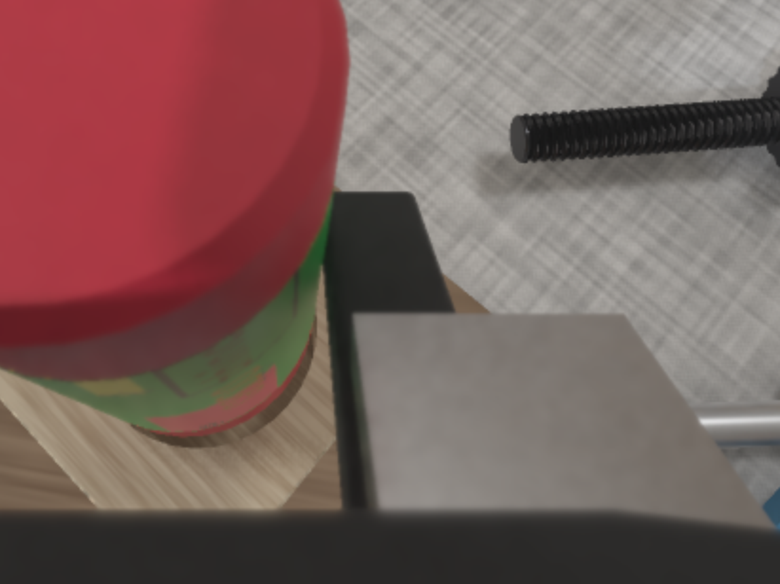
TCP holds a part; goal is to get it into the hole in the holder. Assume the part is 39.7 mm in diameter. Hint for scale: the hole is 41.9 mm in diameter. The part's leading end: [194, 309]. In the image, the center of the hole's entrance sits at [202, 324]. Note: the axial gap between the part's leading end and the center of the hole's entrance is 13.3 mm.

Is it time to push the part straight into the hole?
Yes. It's lined up and straight, so slide it straight in.
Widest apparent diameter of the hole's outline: 236 px
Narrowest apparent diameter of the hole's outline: 223 px
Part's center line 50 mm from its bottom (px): [141, 206]
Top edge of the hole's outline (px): [208, 216]
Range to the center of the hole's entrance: 14.1 cm
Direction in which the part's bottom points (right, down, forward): [0.00, 0.43, 0.90]
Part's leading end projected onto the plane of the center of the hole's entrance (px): [202, 325]
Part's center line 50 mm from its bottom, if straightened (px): [140, 206]
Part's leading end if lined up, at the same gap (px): [194, 308]
